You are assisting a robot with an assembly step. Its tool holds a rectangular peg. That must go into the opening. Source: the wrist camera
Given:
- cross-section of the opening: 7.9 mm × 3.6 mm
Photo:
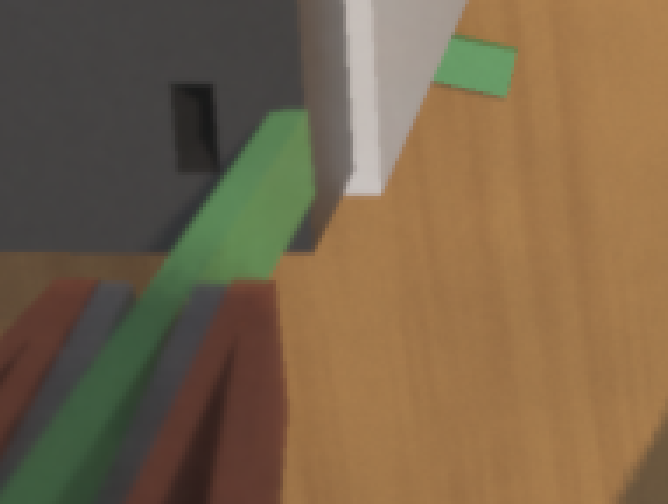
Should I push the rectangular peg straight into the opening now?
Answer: No. Tilt the rectangular peg's tail end 3° down in the image, pivoting on its leading end. Roll it 2° clockwise, as seen from its tail end. Move the rectangular peg 10 mm left. Then guide it straight in.
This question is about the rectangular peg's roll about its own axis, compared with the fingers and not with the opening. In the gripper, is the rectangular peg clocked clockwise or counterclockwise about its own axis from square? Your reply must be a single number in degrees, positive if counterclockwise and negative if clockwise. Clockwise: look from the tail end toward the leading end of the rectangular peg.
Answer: 2
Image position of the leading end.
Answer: (293, 153)
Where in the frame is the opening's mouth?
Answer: (194, 129)
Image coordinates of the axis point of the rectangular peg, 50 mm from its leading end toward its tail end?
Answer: (145, 391)
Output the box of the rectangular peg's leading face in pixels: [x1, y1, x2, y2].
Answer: [271, 110, 314, 196]
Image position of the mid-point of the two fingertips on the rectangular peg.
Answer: (173, 345)
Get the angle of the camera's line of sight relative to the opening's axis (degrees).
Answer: 23°
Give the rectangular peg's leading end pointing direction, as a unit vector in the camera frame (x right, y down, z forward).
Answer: [-0.04, -0.28, 0.96]
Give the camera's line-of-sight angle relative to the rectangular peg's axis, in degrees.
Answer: 19°
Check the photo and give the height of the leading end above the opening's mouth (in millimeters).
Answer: 8 mm
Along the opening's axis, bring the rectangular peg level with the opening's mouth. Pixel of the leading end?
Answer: (311, 123)
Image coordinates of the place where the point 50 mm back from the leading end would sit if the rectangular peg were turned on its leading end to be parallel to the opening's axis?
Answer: (128, 429)
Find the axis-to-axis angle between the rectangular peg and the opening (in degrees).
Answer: 3°
